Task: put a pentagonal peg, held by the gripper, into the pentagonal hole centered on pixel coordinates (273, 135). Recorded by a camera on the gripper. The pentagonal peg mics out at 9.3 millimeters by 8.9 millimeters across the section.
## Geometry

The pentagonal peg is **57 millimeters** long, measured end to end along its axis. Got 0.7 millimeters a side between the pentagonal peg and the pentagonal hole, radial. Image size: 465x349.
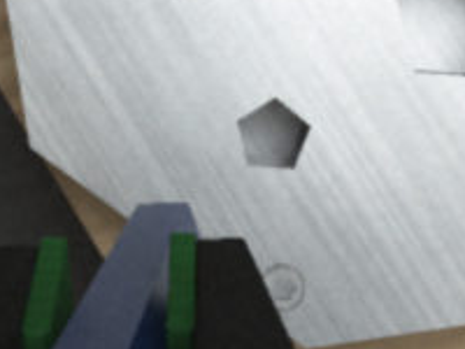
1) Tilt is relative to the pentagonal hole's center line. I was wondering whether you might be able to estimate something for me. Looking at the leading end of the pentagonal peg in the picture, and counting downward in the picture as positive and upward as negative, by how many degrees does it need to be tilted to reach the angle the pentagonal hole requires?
+4°
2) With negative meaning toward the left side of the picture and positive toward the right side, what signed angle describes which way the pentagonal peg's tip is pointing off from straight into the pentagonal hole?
+3°
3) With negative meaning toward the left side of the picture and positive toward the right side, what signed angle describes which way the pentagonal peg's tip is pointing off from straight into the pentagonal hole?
+3°
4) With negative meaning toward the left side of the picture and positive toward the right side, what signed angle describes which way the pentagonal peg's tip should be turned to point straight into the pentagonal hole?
-3°
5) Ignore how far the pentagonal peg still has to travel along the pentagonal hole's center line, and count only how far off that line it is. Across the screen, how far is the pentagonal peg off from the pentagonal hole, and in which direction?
13.6 mm to the left
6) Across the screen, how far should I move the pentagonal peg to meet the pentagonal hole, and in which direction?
13.6 mm to the right
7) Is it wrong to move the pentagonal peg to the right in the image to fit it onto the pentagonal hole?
No
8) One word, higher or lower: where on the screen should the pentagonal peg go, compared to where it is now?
higher
